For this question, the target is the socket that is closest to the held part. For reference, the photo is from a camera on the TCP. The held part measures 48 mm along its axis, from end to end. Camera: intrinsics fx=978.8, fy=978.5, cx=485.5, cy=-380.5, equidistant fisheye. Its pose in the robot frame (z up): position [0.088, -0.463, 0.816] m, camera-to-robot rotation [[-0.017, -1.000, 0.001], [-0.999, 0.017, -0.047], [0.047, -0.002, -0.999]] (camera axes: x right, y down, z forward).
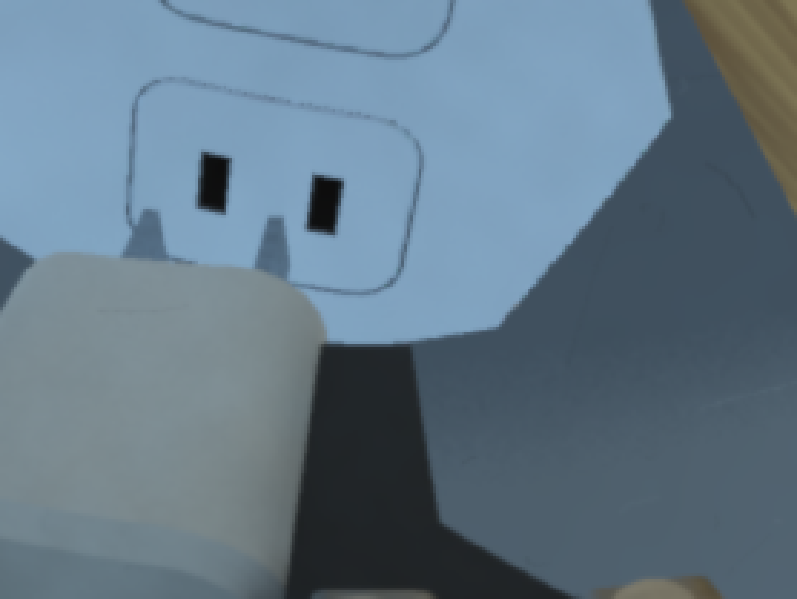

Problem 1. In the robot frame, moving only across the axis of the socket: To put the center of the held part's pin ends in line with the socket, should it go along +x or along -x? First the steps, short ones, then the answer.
Move right ≈ 3.8 mm, along [-0.34, -0.94, 0.00]
Move farther from the camera ≈ 1.9 mm, along [-0.94, 0.34, 0.00]
x: 3.8 × -0.34 + 1.9 × -0.94 = -3.1 mm
=> -x
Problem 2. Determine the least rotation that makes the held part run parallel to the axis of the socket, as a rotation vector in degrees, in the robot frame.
[0, 0, 0]
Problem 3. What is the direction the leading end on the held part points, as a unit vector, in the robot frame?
[0.00, 0.00, -1.00]
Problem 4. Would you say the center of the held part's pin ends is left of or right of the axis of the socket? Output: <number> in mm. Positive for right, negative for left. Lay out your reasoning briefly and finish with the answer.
Leading end at (217, 236), socket at (268, 195)
Gap along the axis ≈ 13.0 mm
Pushed straight in, it lands at (240, 171)
Its miss has a component of 34.3 px left
Scale that way ≈ 8.98 px/mm
Offset = 34.3 / 8.98 = 3.8 mm
=> -3.8
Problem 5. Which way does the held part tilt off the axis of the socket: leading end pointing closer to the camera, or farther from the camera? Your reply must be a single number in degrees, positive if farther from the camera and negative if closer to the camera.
0
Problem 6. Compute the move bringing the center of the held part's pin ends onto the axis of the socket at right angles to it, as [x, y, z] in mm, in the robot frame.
[-3.1, -2.9, 0.0]
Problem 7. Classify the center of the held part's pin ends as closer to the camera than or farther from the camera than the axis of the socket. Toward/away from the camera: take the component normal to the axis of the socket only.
Closer
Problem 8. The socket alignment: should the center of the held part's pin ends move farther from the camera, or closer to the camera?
Farther
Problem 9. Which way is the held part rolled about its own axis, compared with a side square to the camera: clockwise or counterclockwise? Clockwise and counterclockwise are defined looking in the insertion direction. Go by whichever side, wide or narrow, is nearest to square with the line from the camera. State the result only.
Counterclockwise
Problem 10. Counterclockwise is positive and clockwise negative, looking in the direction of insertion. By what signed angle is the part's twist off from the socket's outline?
+12°
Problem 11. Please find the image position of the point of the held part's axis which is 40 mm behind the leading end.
(114, 536)
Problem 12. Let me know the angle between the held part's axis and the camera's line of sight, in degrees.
38 degrees
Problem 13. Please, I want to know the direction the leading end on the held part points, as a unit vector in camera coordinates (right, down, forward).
[-0.05, 0.00, 1.00]
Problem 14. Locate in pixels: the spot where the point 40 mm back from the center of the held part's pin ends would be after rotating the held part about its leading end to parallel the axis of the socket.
(114, 536)
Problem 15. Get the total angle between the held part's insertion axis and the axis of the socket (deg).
0 degrees
